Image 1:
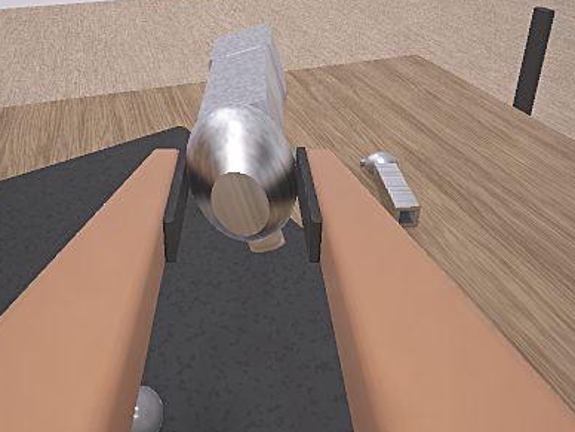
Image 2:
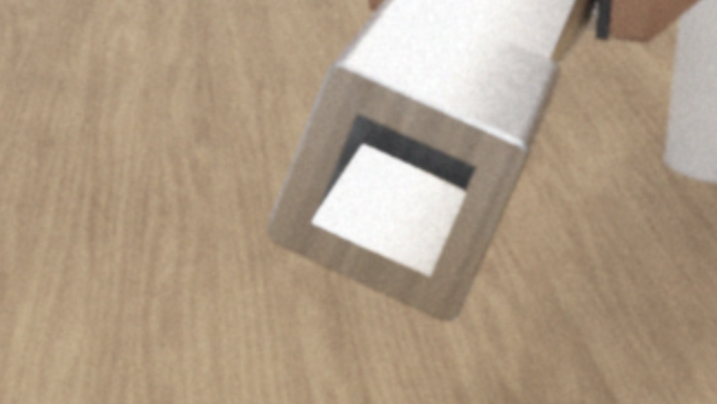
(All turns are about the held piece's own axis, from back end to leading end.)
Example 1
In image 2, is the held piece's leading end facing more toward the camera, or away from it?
Toward

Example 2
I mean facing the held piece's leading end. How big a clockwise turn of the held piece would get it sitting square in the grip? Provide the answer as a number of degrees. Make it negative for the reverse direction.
-18

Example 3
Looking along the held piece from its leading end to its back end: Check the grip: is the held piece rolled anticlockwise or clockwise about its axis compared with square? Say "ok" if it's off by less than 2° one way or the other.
Clockwise
